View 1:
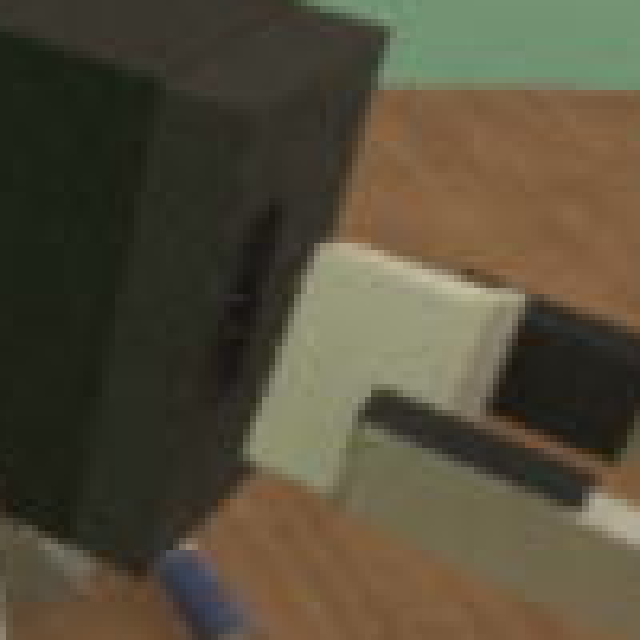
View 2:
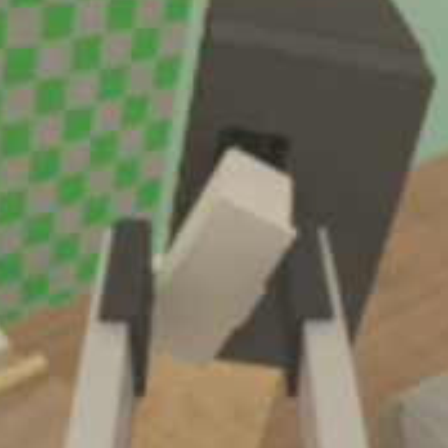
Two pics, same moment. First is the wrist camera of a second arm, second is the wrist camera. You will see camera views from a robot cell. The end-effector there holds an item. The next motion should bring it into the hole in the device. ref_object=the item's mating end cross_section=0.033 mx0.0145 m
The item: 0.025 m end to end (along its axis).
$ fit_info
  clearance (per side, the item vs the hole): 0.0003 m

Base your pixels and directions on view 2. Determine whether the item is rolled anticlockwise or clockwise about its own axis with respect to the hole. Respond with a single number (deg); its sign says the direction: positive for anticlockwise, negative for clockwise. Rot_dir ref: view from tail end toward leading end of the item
-18

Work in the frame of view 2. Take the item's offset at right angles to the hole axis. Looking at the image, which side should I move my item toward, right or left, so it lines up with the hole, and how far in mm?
Right, 3.6 mm

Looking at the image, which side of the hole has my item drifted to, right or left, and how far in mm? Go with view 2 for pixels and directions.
Left, 3.6 mm

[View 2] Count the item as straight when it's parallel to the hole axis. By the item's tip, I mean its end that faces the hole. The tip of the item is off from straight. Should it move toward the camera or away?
toward

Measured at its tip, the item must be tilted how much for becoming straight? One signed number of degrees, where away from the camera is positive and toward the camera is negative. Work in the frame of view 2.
-4°

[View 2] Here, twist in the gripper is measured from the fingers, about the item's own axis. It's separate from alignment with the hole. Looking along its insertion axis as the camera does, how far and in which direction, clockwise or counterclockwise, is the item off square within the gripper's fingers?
It's 28° clockwise off square in the fingers.

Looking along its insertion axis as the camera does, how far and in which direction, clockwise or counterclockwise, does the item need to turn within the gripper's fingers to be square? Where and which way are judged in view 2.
It needs to turn 28° counterclockwise in the fingers.

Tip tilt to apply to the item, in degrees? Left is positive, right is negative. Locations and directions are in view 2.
+4°

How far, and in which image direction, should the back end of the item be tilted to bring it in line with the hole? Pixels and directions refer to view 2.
4° to the right

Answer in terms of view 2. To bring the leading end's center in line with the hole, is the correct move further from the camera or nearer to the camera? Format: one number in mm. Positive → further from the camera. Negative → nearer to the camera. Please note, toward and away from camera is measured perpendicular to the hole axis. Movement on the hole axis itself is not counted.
-0.3

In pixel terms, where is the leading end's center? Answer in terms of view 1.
(298, 351)

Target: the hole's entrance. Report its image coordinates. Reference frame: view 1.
(241, 310)

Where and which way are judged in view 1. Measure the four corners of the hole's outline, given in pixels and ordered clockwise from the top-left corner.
(243, 227), (288, 193), (238, 383), (195, 422)

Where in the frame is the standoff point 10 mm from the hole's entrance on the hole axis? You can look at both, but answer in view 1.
(302, 334)

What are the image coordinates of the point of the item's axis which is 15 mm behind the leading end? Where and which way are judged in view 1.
(393, 388)

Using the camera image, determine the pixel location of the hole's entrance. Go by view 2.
(240, 199)

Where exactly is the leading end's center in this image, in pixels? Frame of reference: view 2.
(223, 226)

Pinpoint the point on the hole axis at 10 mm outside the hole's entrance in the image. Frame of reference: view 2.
(240, 223)

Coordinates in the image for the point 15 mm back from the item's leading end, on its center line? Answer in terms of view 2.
(216, 261)

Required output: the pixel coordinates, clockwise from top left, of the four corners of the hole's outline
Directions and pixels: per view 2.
(220, 125), (290, 137), (259, 268), (194, 258)

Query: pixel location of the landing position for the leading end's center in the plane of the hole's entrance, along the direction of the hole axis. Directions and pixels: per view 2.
(224, 200)

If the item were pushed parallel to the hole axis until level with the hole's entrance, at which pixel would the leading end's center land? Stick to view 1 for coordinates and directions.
(229, 323)
